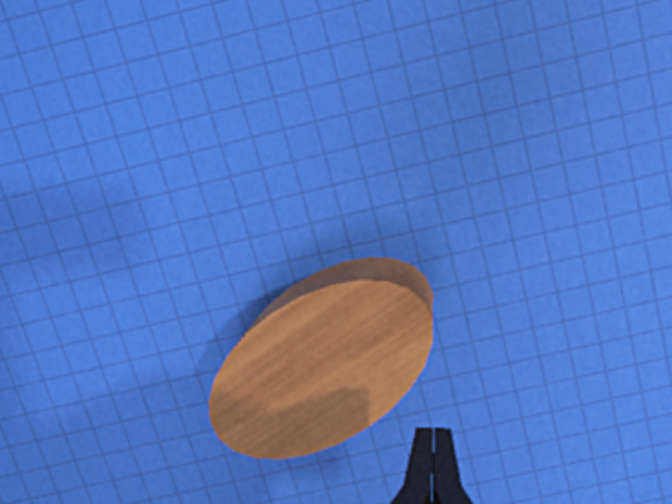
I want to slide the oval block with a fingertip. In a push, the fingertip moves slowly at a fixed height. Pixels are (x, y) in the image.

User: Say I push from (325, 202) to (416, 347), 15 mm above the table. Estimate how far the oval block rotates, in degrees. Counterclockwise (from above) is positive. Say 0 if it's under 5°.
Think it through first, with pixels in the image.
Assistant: In the image, it goes mostly down.
The center of mass is at (326, 354).
The push's line passes right of the center of mass.
Pushing down, right of the center of mass, turns it clockwise.
Answer: -43
